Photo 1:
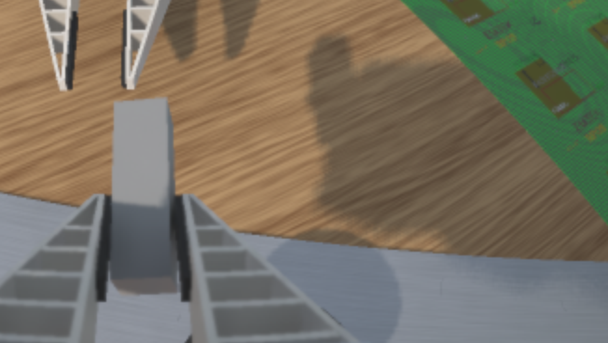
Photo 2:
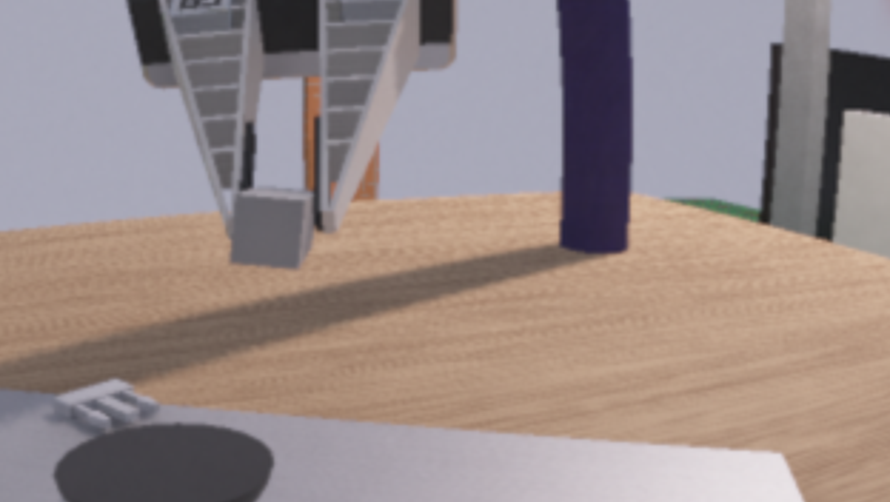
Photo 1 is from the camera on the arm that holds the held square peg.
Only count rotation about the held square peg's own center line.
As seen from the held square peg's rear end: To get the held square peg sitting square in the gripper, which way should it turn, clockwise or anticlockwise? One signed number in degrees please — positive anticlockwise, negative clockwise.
-9
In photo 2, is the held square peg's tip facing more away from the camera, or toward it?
Toward
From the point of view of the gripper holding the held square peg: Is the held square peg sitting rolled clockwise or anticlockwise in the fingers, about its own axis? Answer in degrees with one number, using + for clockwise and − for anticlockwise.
-9
